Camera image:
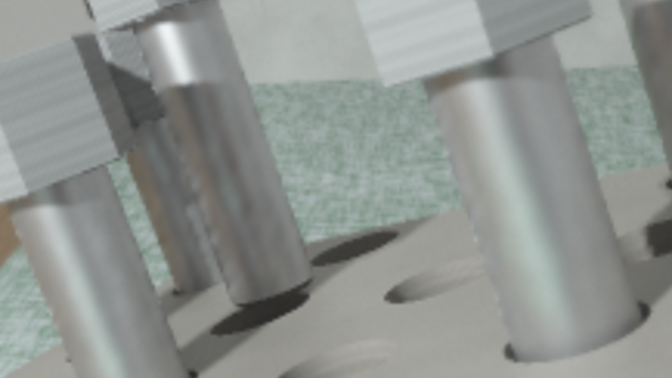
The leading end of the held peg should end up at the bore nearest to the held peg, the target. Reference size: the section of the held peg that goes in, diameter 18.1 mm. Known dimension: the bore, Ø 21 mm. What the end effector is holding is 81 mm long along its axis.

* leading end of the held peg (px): [275, 294]
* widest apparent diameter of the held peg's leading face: 73 px
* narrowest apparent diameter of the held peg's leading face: 13 px
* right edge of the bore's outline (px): [309, 294]
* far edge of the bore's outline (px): [256, 303]
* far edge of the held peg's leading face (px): [273, 289]
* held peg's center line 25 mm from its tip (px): [234, 179]
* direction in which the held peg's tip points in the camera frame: [0.32, 0.93, 0.16]

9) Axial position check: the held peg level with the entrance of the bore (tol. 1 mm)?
yes
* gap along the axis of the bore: 0.4 mm
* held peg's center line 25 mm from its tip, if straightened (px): [232, 180]
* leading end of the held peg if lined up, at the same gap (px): [259, 311]
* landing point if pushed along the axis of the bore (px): [276, 296]

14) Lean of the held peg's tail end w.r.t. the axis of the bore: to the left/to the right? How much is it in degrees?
1° right

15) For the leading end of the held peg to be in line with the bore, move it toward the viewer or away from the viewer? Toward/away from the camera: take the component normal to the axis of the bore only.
toward
